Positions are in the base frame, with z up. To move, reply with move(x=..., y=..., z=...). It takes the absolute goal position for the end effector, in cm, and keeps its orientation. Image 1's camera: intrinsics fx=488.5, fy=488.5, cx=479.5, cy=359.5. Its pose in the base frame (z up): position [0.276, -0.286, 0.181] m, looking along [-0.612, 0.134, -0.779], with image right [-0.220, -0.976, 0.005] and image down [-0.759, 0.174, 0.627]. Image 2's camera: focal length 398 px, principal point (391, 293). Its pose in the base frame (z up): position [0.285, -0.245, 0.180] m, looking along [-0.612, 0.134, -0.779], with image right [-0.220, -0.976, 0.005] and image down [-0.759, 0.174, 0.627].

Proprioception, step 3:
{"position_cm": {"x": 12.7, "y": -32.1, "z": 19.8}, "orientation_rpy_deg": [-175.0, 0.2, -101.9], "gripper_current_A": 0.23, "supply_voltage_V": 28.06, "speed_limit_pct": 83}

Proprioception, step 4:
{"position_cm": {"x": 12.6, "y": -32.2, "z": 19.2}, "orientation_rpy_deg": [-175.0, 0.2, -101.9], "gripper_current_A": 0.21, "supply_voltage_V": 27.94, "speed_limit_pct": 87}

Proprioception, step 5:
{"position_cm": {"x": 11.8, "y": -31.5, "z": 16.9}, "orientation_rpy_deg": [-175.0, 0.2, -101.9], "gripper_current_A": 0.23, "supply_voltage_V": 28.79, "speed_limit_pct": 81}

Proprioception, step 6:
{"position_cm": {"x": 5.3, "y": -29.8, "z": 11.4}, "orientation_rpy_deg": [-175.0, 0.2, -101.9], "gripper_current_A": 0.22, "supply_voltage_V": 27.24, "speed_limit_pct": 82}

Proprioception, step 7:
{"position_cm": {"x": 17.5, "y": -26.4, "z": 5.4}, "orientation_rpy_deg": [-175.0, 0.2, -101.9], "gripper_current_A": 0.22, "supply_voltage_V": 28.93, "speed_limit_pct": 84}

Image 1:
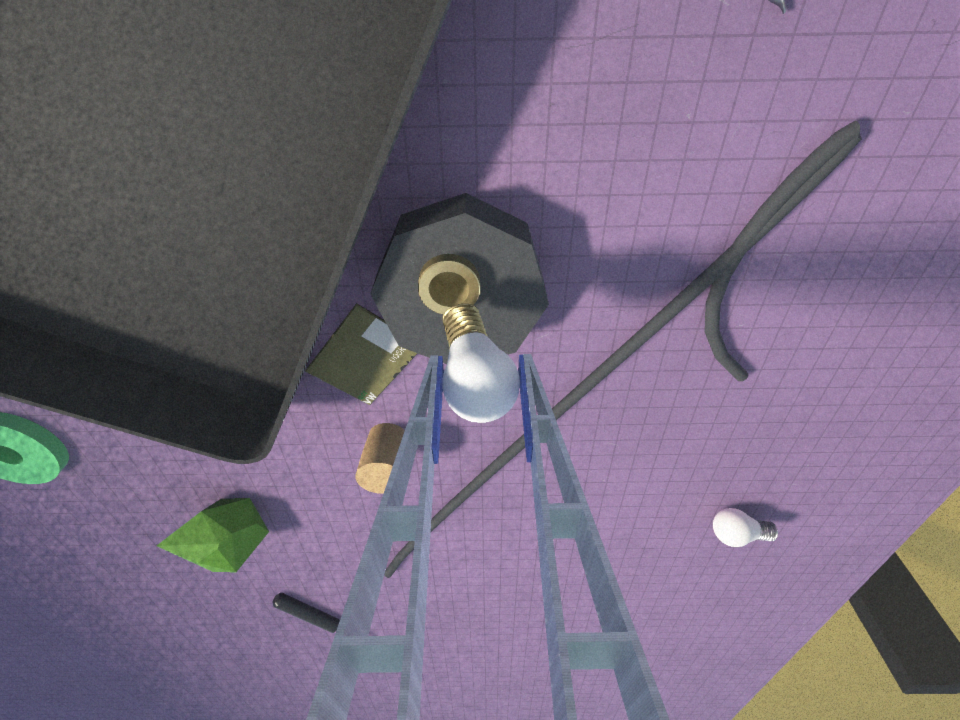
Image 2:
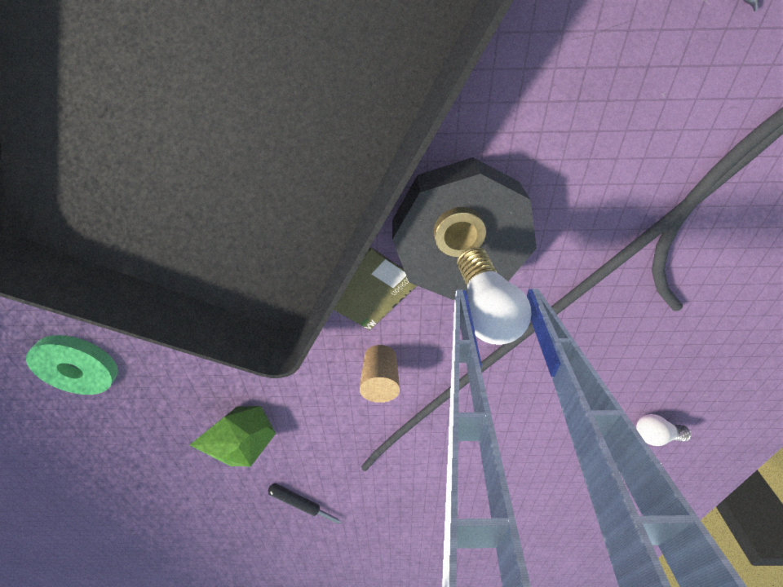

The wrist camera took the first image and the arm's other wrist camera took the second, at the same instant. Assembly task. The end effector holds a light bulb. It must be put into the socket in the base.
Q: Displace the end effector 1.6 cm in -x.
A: move(x=15.9, y=-26.4, z=5.4)
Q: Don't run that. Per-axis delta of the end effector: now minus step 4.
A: {"x": 4.9, "y": 5.8, "z": -13.8}
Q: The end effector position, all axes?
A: {"x": 17.5, "y": -26.4, "z": 5.4}
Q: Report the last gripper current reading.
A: 0.22 A
